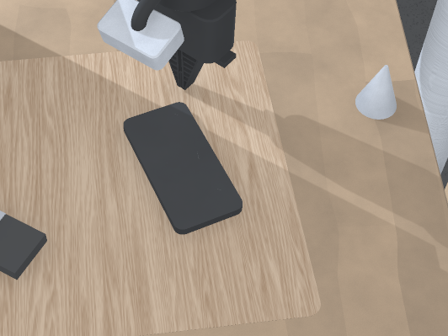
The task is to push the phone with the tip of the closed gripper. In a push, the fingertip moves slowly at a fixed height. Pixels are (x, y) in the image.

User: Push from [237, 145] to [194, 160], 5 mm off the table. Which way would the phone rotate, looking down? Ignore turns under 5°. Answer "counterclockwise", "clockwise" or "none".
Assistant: none
